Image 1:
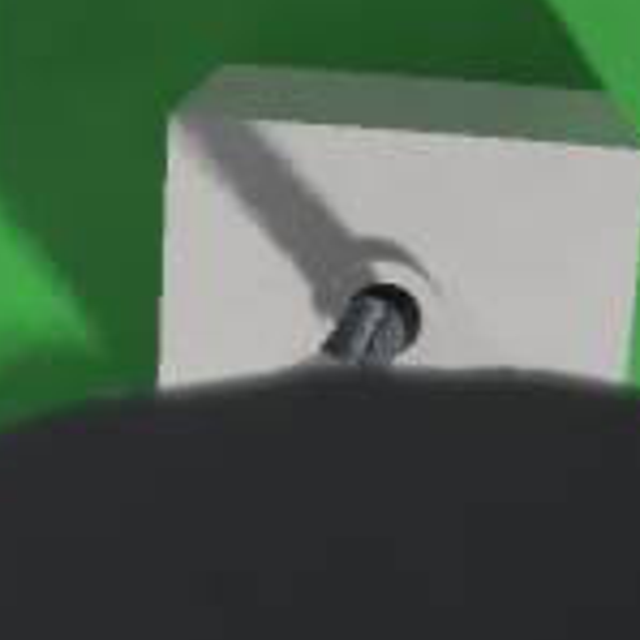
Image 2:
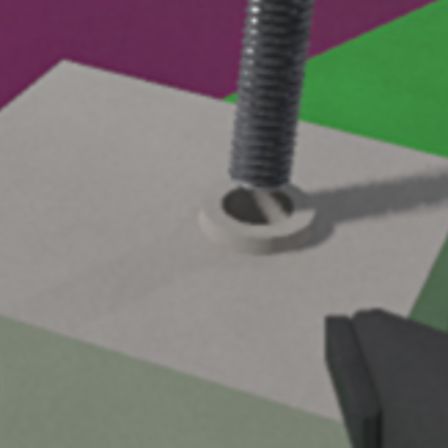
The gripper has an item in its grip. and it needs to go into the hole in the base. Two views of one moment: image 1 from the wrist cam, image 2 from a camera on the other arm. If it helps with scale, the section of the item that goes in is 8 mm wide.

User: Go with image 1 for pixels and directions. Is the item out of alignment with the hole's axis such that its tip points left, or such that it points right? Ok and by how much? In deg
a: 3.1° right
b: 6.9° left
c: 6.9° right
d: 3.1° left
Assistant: c
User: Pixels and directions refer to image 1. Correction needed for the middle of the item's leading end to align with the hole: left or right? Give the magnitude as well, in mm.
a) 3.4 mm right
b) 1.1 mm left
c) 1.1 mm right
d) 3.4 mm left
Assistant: c
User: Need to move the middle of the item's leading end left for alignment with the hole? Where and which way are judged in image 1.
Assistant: No
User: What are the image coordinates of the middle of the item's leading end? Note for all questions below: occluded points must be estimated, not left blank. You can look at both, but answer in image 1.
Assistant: (372, 329)
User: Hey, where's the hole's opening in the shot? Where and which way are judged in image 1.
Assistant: (383, 319)
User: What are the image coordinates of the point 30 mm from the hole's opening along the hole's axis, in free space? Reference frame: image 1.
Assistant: (372, 401)
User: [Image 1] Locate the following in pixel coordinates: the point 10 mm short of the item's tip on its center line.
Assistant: (357, 354)
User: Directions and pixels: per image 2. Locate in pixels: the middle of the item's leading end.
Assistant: (259, 178)
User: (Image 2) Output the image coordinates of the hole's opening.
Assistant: (257, 205)
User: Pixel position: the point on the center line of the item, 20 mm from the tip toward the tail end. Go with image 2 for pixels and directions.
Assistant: (278, 23)
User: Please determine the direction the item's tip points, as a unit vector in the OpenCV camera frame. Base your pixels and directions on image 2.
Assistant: [-0.12, 0.89, 0.44]
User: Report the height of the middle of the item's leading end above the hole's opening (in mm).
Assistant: 3.0 mm
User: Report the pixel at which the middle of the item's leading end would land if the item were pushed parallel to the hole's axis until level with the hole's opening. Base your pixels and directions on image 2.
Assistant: (257, 199)
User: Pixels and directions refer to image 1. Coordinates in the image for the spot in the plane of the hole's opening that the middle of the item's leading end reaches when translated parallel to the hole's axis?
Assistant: (373, 322)
